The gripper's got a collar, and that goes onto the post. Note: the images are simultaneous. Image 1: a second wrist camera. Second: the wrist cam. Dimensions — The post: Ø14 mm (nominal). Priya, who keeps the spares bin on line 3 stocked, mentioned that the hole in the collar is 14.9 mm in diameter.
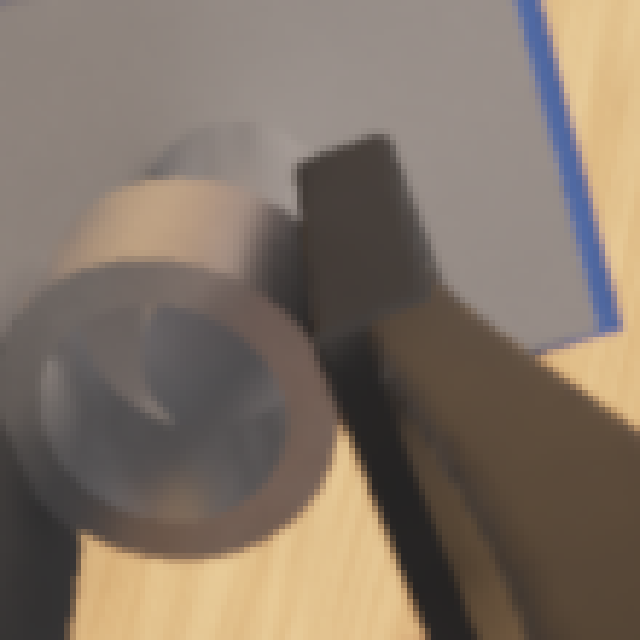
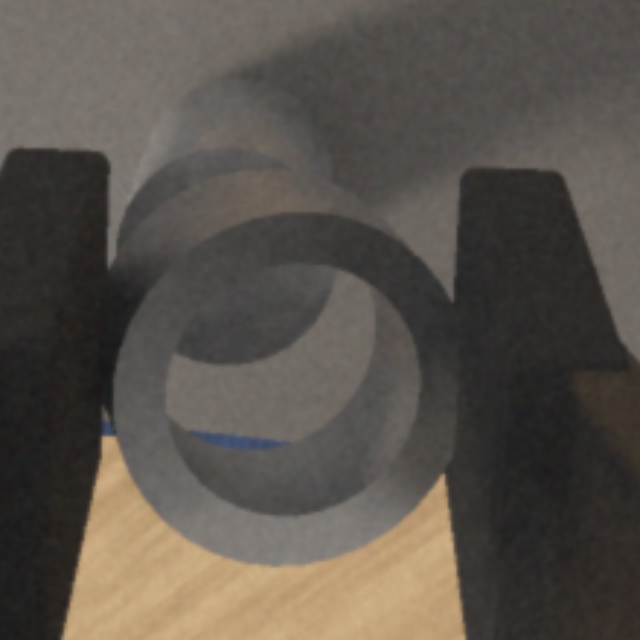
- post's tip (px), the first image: (249, 354)
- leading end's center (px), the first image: (195, 326)
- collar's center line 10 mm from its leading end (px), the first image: (166, 405)
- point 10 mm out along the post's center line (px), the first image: (256, 426)
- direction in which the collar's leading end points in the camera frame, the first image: [0.17, -0.32, 0.93]
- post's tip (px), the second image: (226, 256)
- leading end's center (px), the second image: (258, 333)
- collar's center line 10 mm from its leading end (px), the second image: (289, 383)
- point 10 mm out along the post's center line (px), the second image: (220, 299)
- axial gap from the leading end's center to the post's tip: 0.0022 m
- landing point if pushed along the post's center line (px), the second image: (259, 323)
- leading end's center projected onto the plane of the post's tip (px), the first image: (194, 311)

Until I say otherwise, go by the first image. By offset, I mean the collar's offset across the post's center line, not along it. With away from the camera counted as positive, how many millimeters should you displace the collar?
3.4 mm

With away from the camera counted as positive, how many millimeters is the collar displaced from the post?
-3.4 mm

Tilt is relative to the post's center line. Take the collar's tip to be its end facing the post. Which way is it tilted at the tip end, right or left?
right

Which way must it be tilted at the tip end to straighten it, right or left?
left

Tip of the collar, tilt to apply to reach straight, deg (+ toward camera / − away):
-3°

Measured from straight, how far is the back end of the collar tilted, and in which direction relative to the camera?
3°, away from the camera

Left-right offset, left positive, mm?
3.3 mm

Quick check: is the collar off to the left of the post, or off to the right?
It's off to the left.
